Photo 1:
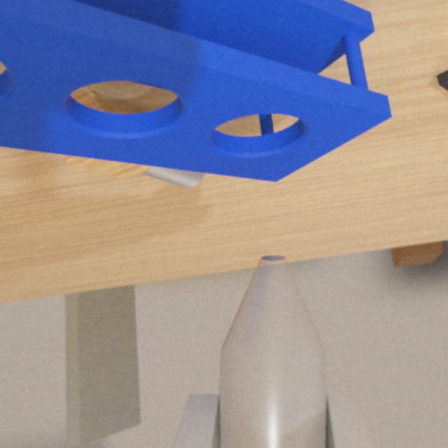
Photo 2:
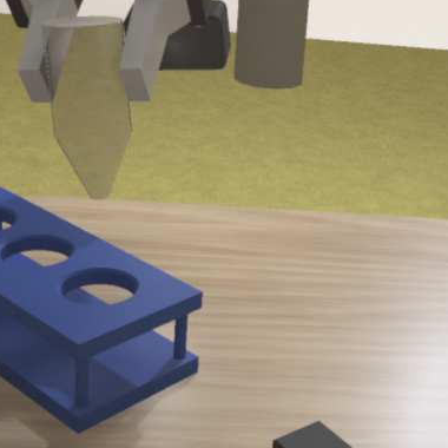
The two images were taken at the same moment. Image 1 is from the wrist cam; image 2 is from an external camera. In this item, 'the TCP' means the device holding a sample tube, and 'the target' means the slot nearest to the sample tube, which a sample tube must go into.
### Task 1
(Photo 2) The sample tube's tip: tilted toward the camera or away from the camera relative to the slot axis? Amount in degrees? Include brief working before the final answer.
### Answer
Tip at (99, 196)
50 mm back along its center line: (86, 65)
If it were straight, that would be at (101, 67)
The difference has a component of 2.4 px away from the camera
At about 0.68 px/mm, that's 2.4 / 0.68 = 3.5 mm
Its rear end leans asin(3.5 / 50) = 4° that way, so its tip points toward the camera
Final answer: toward, 4 deg
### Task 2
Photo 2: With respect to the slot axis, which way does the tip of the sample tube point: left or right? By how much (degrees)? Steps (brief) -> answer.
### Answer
Tip at (99, 196)
50 mm back along its center line: (86, 65)
If it were straight, that would be at (101, 67)
The difference has a component of 15.1 px left
At about 2.88 px/mm, that's 15.1 / 2.88 = 5.2 mm
Its rear end leans asin(5.2 / 50) = 6° that way, so its tip points right
Final answer: right, 6 deg
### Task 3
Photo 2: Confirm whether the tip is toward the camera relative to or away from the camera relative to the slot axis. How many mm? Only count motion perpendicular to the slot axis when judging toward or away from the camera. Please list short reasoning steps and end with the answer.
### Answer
Photo 2: tip at (99, 196), slot at (98, 285)
Photo 1: tip at (273, 258), slot at (258, 137)
Let g be the gap along the axis, d the offset away from photo 2's camera, and s the offset to the right in photo 2
s ≈ 0.0 mm
In photo 2 it looks 33.1 mm out along the axis: 0.88 g + 0.47 d = 33.1
In photo 1 it looks 34.0 mm out along the axis: 0.91 g - 0.39 d - 0.1 s = 34.0
Solving: g = 37.5 mm, d = 0.3 mm
Final answer: away, 0.3 mm
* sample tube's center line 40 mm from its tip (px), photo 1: (273, 408)
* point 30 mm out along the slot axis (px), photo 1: (270, 233)
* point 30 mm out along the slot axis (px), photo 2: (99, 214)
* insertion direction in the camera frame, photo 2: [-0.10, 0.94, 0.33]
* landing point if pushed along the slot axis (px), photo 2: (98, 285)
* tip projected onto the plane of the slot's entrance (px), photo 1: (258, 137)
